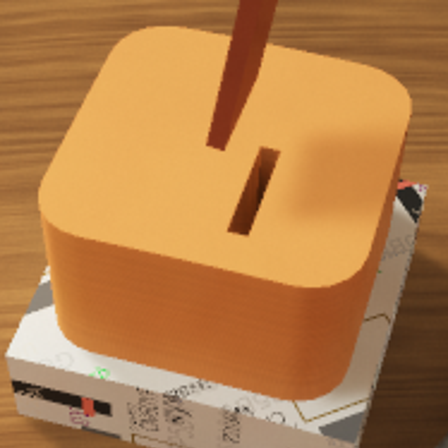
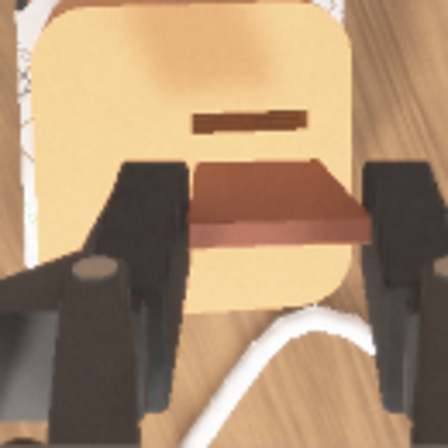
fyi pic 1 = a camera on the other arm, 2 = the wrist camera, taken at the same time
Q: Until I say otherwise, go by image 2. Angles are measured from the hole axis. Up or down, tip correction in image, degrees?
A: Up 8.2°
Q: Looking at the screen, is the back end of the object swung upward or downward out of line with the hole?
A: upward
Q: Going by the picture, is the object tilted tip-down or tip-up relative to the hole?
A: tip-down
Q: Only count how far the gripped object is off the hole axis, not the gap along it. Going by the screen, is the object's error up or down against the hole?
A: The error is down on the screen.
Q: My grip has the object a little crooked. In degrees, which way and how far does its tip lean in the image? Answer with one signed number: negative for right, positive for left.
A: -4.5°
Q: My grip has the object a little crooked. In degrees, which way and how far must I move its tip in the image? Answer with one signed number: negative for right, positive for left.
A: 4.5°
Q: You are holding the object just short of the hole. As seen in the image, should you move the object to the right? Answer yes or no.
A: Yes
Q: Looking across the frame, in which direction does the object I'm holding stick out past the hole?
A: To the left.
